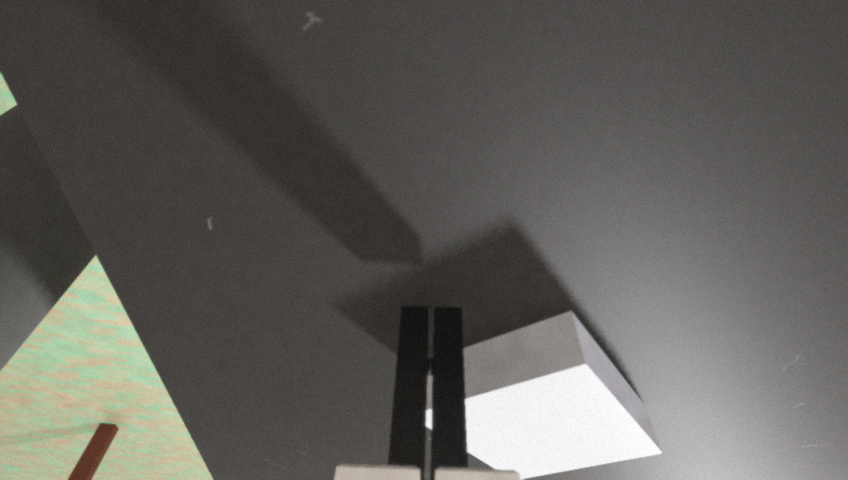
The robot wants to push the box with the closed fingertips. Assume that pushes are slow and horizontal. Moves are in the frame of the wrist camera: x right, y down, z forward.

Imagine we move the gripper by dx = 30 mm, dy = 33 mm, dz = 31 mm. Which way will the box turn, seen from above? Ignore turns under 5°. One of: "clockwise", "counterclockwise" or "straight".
straight

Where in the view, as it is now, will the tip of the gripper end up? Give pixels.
(506, 386)

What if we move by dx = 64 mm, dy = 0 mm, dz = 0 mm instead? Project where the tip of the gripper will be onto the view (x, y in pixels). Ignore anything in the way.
(629, 315)

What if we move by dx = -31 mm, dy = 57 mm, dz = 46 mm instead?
(358, 430)

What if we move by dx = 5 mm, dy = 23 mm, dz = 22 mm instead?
(444, 366)

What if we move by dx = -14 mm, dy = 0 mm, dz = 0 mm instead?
(387, 315)
